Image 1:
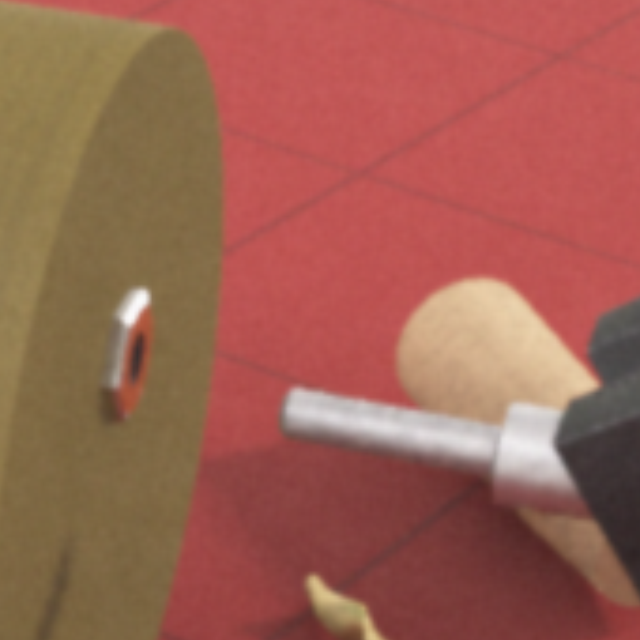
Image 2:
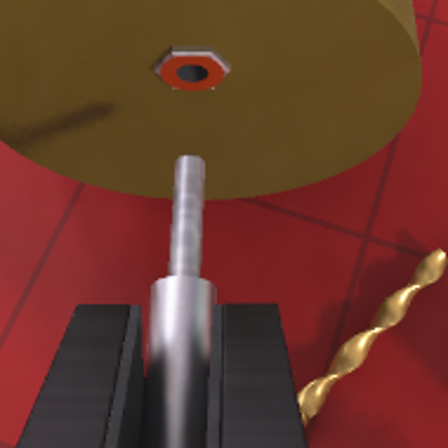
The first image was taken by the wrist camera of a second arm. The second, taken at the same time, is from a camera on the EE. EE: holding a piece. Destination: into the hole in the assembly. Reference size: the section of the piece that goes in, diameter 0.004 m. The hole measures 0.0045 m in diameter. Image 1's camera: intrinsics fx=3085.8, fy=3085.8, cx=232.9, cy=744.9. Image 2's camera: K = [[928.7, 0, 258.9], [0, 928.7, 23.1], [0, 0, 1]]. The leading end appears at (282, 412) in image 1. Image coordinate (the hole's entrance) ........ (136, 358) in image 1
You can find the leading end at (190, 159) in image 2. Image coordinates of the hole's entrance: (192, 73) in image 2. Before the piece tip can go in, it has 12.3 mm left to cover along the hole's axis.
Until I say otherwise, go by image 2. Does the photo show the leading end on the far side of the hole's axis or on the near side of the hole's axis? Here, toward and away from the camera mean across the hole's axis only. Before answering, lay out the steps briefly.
Image 2: leading end at (190, 159), hole at (192, 73)
Image 1: leading end at (282, 412), hole at (136, 358)
Let g be the gap along the axis, d the offset away from image 2's camera, and s the offset to the right in image 2
s ≈ 0.2 mm
In image 2 it looks 11.5 mm out along the axis: 0.83 g + 0.56 d = 11.5
In image 1 it looks 2.2 mm across the axis (down is positive): 0.91 d - 0.42 s = 2.2
Solving: g = 12.2 mm, d = 2.5 mm
Final answer: far side
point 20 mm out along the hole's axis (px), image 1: (380, 401)
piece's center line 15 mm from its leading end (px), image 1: (466, 446)
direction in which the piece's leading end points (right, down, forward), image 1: [-0.96, -0.20, 0.19]
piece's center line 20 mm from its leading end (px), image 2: (183, 304)
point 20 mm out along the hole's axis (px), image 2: (187, 203)
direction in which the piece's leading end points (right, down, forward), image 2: [0.00, -0.80, 0.61]
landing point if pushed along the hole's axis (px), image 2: (193, 83)
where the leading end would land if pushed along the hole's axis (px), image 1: (135, 386)
